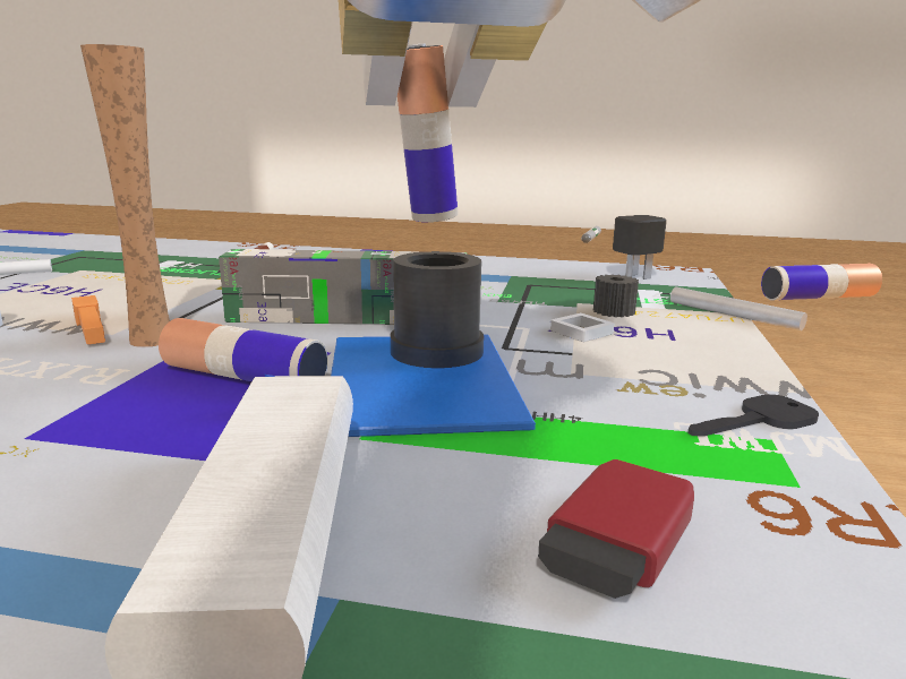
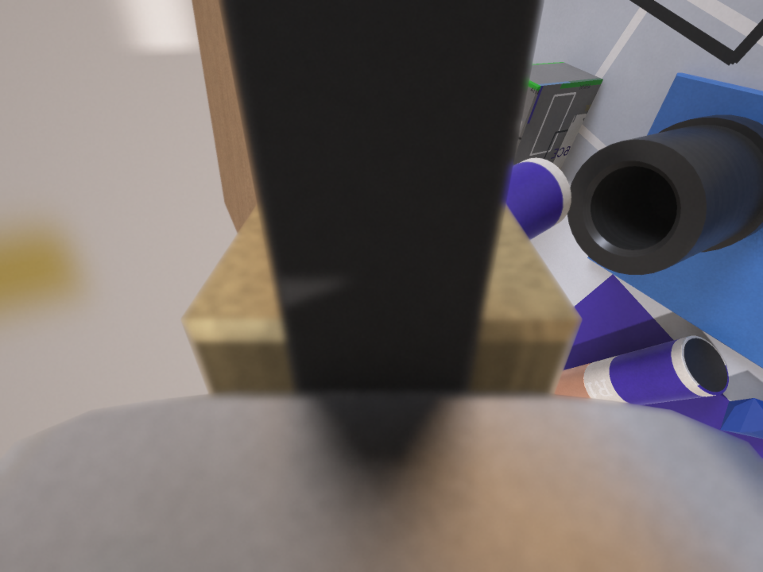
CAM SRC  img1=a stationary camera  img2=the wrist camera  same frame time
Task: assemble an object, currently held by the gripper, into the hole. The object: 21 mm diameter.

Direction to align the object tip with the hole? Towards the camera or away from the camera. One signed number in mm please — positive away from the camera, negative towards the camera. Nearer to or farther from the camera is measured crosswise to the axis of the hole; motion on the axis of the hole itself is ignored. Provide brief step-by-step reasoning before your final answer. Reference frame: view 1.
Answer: View 1: leading end at (435, 216), hole at (437, 259)
View 2: leading end at (539, 193), hole at (626, 210)
Let g be the gap along the axis, d the offset away from view 1's camera, and s the offset to the right in view 1
s ≈ -1.2 mm
In view 1 it looks 19.4 mm out along the axis: 0.98 g + 0.2 d = 19.4
In view 2 it looks -13.1 mm across the axis (down is positive): -0.78 d - 0.62 s = -13.1
Solving: g = 16.2 mm, d = 17.7 mm
Answer: -17.7

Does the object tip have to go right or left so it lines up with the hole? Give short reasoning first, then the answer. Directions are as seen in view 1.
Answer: Leading end at (435, 216), hole at (437, 259)
Gap along the axis ≈ 16.2 mm
Pushed straight in, it lands at (434, 251)
Its miss has a component of 2.8 px left
Scale that way ≈ 2.25 px/mm
Offset = 2.8 / 2.25 = 1.2 mm
Answer: right

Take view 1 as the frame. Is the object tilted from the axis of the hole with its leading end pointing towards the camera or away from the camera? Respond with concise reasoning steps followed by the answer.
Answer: If it were straight, the object would be seen about 82° from end-on
It's seen about 76° from end-on
Its tail end leans 82 - 76 = 6° towards the camera, so its leading end points away from the camera
Answer: away

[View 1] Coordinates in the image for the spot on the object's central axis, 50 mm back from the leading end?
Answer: (422, 99)

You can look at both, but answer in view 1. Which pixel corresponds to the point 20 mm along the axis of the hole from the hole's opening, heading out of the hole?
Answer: (438, 213)

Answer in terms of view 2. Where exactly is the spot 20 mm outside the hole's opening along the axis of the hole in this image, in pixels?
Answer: (580, 226)

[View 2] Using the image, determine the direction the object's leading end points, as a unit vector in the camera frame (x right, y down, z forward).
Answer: [0.81, -0.43, 0.40]

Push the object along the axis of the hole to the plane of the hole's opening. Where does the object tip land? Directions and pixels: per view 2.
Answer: (575, 183)
